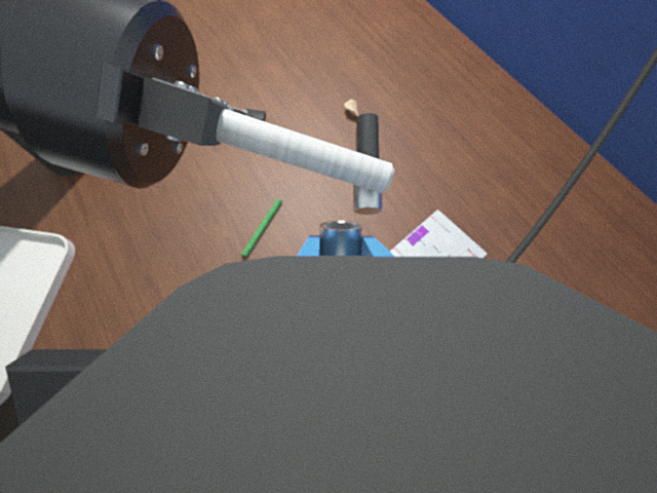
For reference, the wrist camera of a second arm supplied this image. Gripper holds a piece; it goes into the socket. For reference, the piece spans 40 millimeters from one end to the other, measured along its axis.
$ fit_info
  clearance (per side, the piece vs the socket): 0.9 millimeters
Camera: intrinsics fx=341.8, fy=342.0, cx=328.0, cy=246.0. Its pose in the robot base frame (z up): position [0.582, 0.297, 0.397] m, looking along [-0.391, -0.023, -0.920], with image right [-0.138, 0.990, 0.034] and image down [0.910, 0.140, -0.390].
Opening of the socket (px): (340, 225)
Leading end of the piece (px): (368, 211)
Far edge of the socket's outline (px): (341, 221)
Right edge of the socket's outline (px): (358, 225)
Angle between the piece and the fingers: 75°
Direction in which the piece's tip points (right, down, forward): [0.00, 0.99, -0.17]
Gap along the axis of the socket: 5 mm
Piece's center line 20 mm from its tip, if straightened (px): (369, 163)
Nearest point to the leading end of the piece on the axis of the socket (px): (341, 214)
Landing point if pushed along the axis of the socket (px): (367, 221)
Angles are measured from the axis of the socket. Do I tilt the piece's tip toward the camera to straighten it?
No.
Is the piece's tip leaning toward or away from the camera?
It's leaning toward the camera.
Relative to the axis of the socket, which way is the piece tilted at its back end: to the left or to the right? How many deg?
2° left
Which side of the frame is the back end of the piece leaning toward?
Left
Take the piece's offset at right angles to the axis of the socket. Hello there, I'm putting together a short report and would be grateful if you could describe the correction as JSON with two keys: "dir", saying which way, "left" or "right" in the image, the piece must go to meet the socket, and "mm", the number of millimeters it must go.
{"dir": "left", "mm": 11}
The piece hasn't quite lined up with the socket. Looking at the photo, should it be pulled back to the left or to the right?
It should be pulled back to the left.
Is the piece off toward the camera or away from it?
away
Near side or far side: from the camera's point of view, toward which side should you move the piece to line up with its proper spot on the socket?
Near side
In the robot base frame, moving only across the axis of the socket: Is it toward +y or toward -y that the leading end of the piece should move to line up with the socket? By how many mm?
11 mm -y
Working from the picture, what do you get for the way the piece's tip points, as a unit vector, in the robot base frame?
[0.96, 0.14, -0.23]
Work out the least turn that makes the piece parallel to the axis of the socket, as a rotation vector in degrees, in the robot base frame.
[-4, 26, 1]
